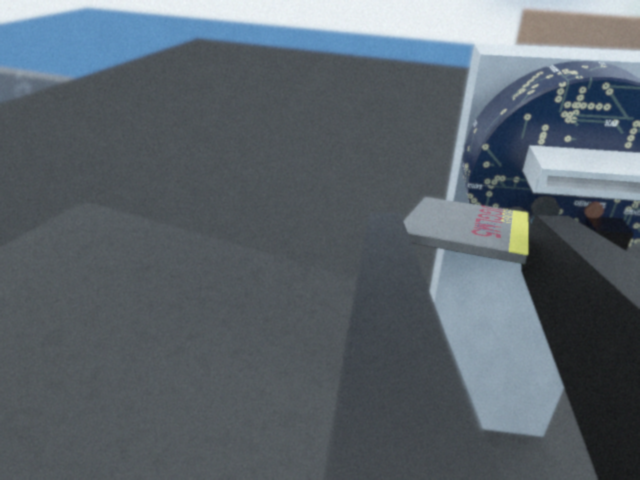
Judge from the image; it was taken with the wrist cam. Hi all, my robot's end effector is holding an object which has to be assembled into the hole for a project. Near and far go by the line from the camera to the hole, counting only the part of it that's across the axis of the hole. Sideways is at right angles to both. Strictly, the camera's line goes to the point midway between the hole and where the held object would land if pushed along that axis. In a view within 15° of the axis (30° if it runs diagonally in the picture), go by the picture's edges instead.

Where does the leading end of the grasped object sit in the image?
(474, 208)
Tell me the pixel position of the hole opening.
(598, 185)
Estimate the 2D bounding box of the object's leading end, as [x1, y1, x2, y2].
[424, 196, 527, 221]
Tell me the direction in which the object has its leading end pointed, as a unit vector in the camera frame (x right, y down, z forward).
[0.37, -0.28, 0.89]
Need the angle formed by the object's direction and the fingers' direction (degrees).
25
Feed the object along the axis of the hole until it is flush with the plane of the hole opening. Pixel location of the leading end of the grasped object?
(469, 190)
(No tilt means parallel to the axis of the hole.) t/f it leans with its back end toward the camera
true
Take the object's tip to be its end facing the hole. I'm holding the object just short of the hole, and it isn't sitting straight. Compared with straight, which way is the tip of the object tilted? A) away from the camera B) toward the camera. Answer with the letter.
A
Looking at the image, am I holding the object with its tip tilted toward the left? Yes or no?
No
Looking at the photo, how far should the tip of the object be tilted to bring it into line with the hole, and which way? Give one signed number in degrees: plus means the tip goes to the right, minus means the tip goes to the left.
-4°
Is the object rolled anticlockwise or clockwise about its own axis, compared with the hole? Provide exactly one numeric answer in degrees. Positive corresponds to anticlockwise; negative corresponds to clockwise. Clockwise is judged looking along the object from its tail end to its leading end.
1
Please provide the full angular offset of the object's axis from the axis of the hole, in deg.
20
